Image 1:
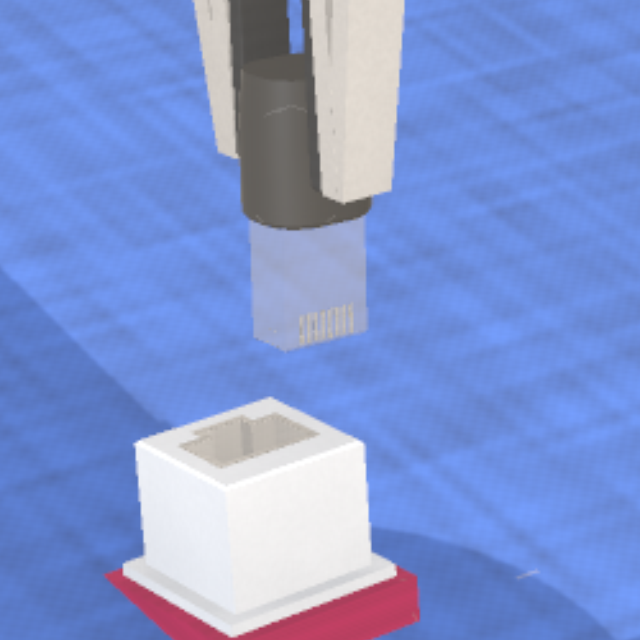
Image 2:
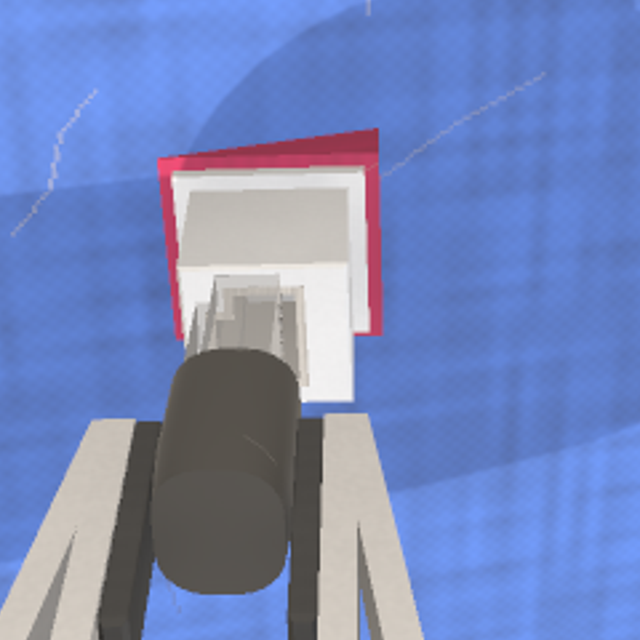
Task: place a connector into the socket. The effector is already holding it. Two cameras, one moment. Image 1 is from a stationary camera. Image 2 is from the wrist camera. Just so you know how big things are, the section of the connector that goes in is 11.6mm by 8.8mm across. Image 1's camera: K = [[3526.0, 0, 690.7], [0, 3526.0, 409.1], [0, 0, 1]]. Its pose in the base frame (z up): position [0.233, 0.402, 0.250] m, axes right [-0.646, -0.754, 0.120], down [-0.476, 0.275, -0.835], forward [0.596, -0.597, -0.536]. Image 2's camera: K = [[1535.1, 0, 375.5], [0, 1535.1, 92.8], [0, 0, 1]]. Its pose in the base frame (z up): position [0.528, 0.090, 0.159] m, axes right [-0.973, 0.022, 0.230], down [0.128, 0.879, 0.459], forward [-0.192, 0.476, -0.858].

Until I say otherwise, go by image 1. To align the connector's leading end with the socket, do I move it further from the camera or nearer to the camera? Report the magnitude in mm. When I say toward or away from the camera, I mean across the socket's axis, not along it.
nearer, 6.0 mm

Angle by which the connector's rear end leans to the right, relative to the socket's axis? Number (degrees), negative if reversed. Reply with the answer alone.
2

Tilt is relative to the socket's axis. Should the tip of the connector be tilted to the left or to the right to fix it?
The tip should be tilted to the right.

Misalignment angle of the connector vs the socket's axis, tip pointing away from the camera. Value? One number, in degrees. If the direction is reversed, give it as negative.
-3

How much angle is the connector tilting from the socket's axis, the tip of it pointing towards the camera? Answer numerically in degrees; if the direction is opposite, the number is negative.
3
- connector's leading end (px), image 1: (310,335)
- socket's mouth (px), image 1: (248,440)
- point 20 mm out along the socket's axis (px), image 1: (236,280)
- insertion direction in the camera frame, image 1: [0.02, 0.92, 0.39]
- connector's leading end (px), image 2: (250,320)
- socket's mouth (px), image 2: (266,337)
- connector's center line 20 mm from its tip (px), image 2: (232,441)
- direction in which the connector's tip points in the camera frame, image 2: [0.01, -0.42, 0.91]
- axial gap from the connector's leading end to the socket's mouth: 10.2 mm
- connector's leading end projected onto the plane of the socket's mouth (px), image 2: (256,264)
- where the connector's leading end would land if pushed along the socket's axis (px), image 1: (316,415)

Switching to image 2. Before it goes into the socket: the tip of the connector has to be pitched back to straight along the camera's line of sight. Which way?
Toward the lens

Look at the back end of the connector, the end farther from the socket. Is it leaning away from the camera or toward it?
Toward it

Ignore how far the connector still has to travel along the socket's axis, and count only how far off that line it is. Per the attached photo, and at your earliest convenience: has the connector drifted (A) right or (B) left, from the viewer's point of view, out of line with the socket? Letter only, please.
B

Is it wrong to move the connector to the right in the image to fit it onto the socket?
No
